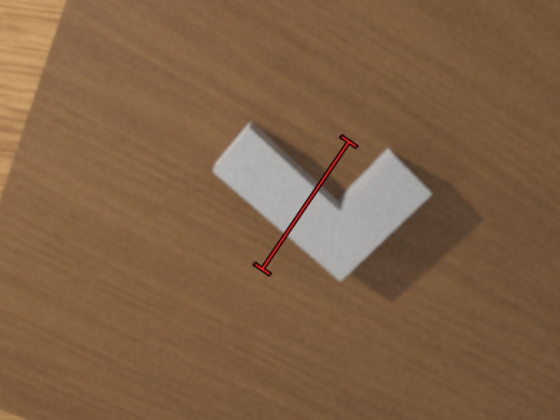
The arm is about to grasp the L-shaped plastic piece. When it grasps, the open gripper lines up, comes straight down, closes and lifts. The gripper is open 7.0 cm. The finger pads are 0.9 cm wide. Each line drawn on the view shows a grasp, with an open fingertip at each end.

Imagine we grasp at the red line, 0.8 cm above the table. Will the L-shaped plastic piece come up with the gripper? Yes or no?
Yes
